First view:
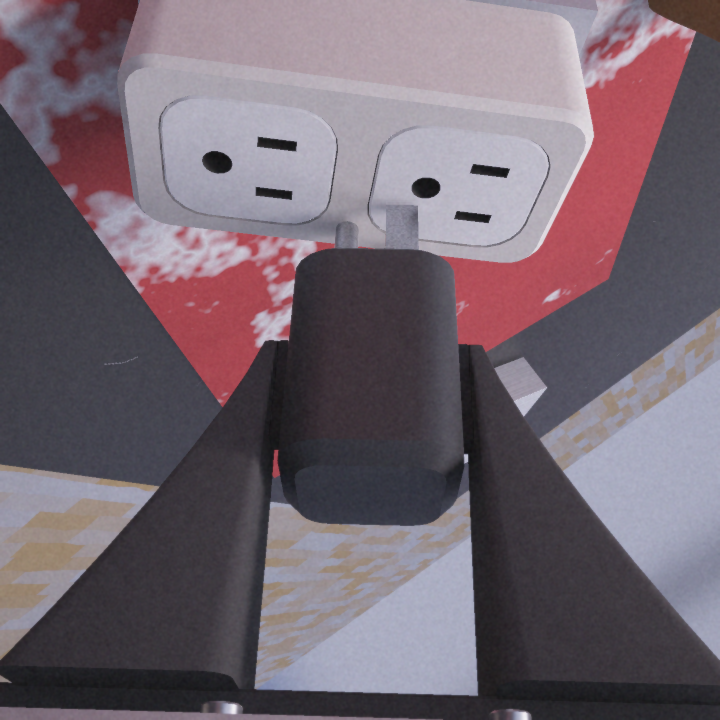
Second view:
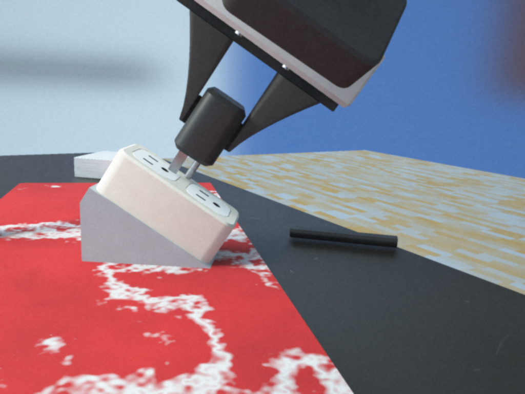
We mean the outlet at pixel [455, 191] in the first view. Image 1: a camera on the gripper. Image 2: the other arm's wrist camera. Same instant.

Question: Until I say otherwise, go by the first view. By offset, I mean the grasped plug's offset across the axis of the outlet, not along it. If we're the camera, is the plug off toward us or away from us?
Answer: away from us

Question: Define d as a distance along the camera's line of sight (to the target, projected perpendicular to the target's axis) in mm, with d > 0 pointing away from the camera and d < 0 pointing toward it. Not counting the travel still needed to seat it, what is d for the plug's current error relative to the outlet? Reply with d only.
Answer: 9

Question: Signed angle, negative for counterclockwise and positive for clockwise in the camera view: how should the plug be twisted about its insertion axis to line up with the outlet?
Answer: 8°

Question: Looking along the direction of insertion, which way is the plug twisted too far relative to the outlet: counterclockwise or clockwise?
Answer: counterclockwise

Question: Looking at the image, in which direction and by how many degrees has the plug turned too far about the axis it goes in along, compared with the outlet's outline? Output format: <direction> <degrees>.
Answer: counterclockwise 8

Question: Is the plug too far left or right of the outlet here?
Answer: left
